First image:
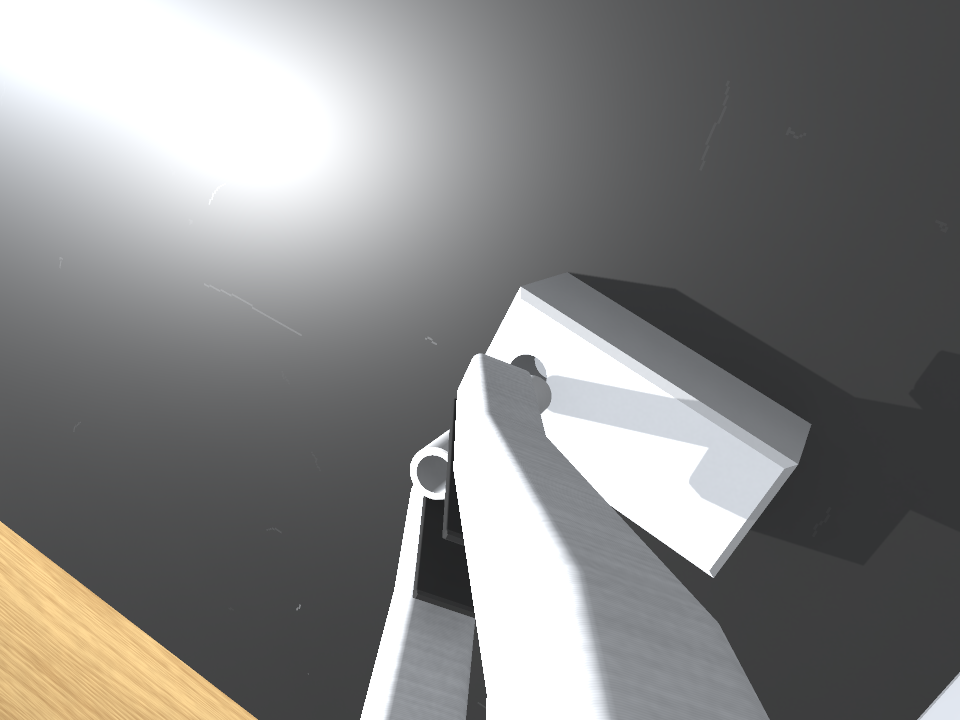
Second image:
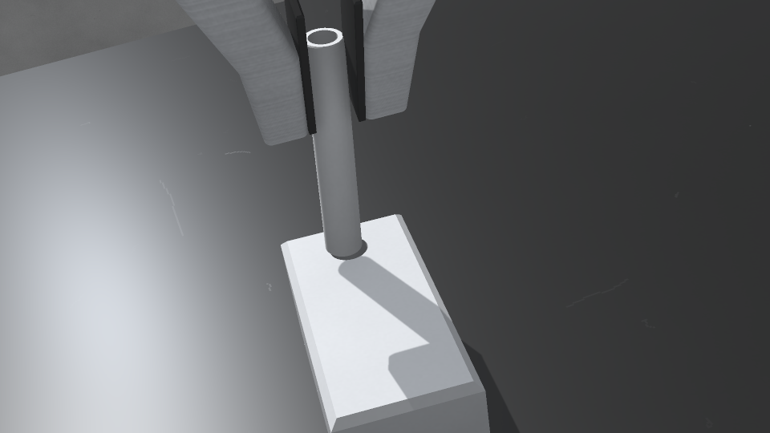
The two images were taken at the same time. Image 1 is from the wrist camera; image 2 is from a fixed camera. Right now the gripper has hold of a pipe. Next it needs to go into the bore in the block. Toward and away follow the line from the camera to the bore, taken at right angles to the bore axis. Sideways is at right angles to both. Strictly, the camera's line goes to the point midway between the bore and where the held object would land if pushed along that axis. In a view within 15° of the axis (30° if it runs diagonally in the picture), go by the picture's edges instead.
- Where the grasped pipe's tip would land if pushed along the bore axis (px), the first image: [539, 390]

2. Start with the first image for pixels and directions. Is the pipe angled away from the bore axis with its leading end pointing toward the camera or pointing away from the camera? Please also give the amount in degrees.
Away, 6°

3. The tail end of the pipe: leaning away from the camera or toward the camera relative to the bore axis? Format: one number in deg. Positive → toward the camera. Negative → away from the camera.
6
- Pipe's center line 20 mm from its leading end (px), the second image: [335, 165]
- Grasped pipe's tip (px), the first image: [532, 394]
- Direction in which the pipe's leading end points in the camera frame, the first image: [0.34, -0.19, 0.92]

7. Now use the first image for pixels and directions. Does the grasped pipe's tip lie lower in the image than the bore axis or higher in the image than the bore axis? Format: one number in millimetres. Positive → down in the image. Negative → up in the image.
3.8

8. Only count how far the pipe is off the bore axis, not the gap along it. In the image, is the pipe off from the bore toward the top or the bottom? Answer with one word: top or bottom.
bottom
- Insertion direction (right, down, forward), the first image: [0.44, -0.20, 0.88]
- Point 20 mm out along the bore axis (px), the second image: [333, 168]
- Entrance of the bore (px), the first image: [527, 374]
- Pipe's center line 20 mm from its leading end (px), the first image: [498, 421]
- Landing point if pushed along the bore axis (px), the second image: [346, 259]

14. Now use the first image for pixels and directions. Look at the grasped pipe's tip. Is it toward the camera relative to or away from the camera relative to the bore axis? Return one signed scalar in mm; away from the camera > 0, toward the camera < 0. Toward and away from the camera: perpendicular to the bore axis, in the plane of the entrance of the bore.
-0.6
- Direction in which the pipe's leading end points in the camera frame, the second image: [0.06, 0.79, 0.61]
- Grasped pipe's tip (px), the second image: [343, 244]
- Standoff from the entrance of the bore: 3.8 mm
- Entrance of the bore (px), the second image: [348, 248]

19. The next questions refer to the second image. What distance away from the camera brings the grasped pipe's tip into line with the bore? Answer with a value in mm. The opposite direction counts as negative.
3.7

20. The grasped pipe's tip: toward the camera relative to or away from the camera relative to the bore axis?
Toward
